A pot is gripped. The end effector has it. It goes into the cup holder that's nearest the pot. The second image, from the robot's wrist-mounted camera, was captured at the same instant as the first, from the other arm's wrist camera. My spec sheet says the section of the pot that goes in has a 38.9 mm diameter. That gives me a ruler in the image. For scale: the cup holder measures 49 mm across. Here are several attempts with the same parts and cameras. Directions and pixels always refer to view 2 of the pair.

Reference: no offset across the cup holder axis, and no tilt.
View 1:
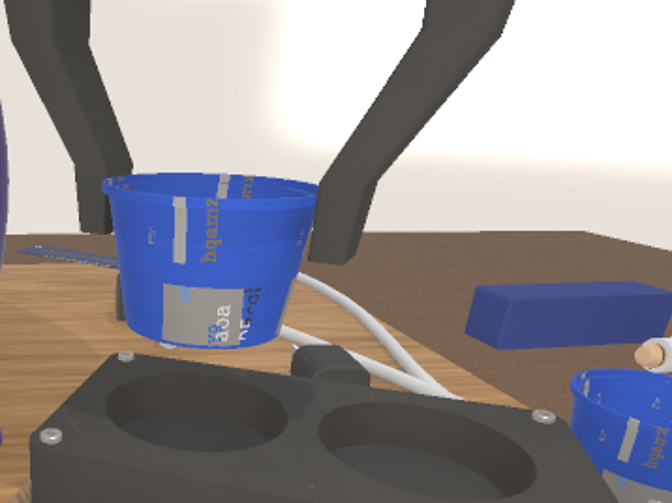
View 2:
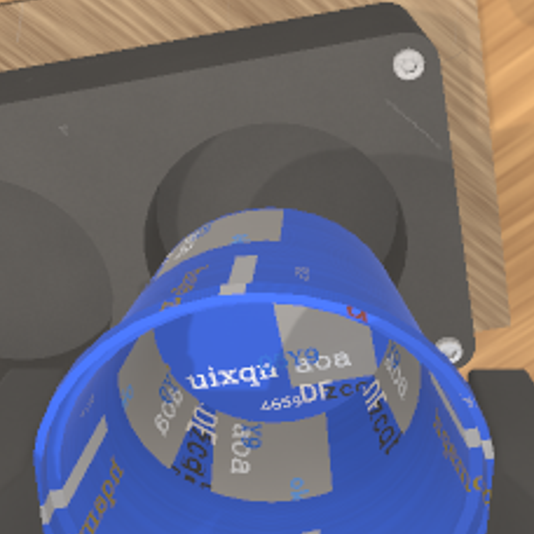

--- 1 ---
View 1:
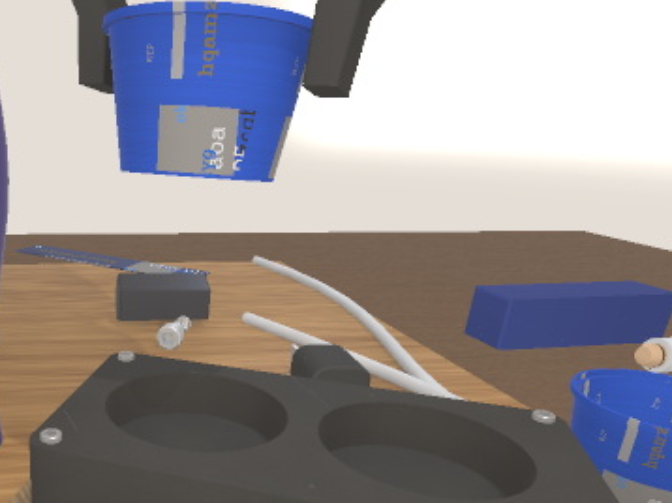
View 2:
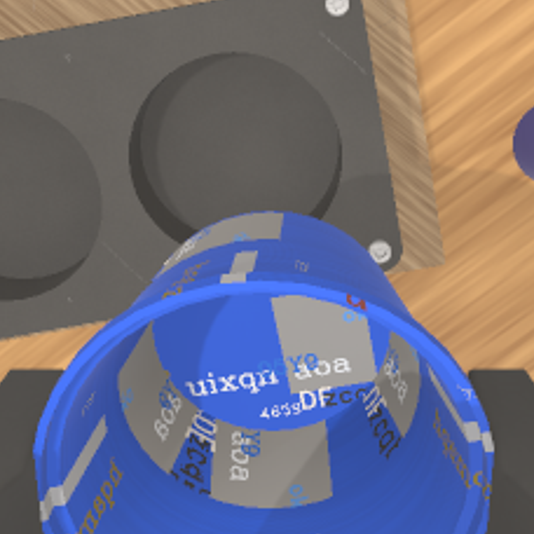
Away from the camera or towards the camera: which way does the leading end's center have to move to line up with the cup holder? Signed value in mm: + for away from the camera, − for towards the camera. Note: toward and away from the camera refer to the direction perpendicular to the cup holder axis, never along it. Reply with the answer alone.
-11.0
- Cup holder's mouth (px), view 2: [235, 158]
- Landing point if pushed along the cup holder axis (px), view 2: [278, 212]

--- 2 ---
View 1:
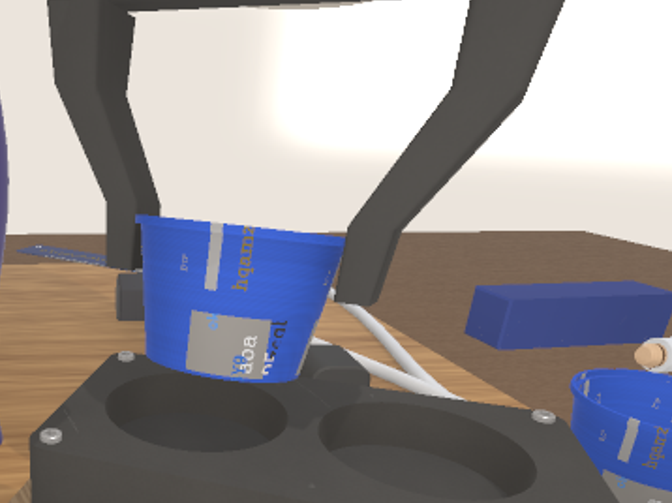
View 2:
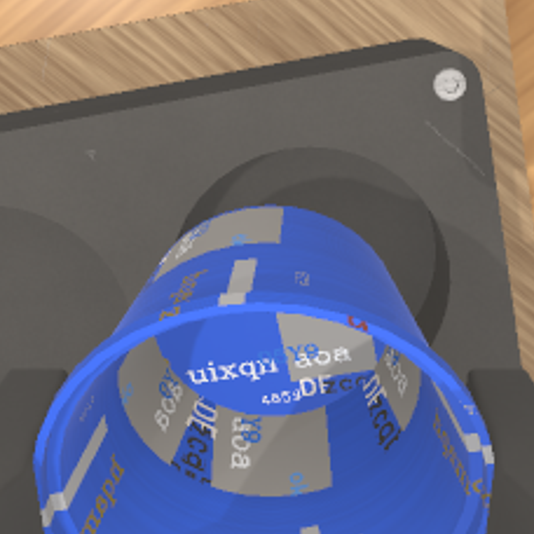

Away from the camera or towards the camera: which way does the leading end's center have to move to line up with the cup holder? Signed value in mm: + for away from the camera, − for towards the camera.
0.7
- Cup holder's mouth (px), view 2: [310, 283]
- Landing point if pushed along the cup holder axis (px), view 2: [274, 280]
